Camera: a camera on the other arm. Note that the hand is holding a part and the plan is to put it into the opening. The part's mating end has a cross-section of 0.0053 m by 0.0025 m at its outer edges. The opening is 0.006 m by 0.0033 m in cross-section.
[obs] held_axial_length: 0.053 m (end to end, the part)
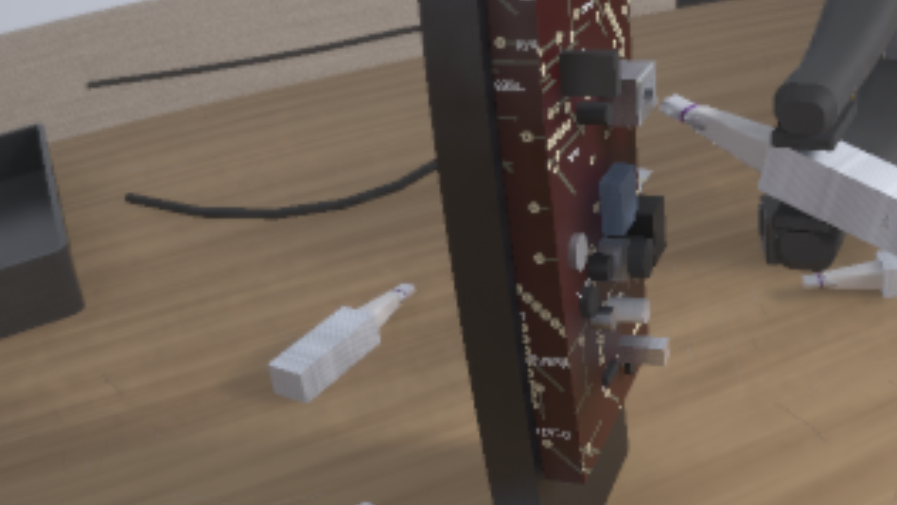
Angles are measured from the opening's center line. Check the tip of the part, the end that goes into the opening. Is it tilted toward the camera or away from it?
Away from it
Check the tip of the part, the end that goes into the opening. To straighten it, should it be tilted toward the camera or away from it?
Toward the camera
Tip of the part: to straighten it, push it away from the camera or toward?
Toward
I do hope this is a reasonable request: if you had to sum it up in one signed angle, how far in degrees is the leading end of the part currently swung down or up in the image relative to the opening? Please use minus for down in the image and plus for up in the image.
+20°
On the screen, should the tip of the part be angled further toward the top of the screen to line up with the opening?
No
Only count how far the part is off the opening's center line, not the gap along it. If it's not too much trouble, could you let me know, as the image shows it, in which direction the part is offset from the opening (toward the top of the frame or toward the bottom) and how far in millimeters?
Toward the bottom of the frame, 1.5 mm
